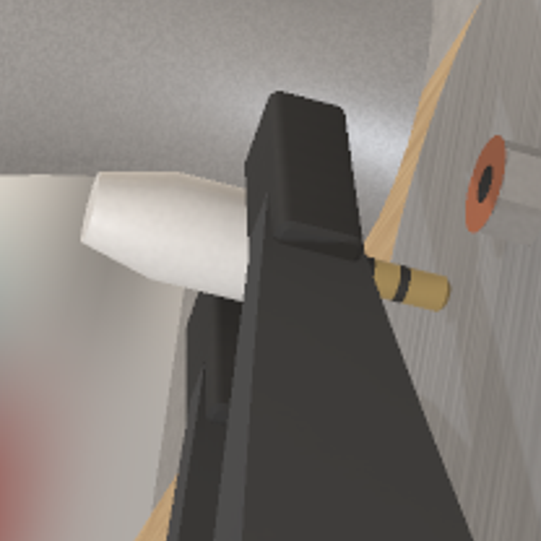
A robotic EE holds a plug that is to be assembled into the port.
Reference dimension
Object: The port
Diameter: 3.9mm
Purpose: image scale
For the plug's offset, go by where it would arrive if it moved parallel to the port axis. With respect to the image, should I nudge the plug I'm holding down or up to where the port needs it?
up
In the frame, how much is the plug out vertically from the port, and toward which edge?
11.1 mm, toward the bottom edge
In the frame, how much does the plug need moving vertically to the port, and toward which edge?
11.1 mm, toward the top edge
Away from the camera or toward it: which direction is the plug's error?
Toward the camera.
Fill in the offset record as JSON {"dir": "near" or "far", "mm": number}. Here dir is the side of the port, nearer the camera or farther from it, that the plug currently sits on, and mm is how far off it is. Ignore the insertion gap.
{"dir": "near", "mm": 2.4}
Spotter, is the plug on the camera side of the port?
Yes
